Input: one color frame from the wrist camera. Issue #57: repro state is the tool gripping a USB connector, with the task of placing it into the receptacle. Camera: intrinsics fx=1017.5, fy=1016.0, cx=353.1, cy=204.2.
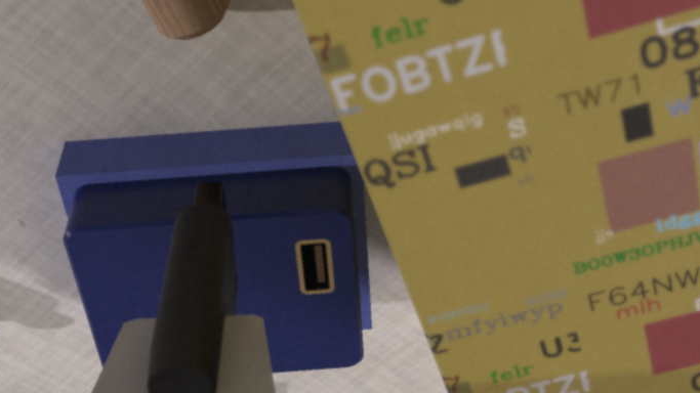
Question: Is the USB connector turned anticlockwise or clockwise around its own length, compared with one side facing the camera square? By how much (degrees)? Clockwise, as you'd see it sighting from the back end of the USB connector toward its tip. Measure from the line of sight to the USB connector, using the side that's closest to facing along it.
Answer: Anticlockwise, 12°

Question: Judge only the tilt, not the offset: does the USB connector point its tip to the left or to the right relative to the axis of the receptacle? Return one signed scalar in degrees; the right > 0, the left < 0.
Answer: 1

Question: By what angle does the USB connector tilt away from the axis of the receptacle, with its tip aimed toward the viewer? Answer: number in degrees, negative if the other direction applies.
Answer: -6

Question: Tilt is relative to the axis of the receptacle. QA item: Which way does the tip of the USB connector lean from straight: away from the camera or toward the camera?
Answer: The tip leans 6° away from the camera.

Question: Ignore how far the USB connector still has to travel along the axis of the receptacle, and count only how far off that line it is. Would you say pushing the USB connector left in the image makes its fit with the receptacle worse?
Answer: Yes

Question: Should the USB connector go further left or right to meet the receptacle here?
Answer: right

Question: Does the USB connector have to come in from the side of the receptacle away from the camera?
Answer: No

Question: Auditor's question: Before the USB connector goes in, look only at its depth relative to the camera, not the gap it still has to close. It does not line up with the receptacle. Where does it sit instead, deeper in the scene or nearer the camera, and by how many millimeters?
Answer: Nearer the camera, 23.2 mm
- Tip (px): [213, 211]
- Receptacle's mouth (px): [315, 267]
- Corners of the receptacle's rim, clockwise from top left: [299, 244], [325, 242], [330, 289], [305, 291]
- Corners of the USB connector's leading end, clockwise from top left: [196, 181], [223, 180], [229, 239], [203, 240]
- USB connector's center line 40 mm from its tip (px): [190, 371]
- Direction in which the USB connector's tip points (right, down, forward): [-0.04, -0.55, 0.84]
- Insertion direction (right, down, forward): [-0.05, -0.63, 0.77]
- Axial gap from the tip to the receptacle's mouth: 11.5 mm
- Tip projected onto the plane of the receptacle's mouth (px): [217, 170]
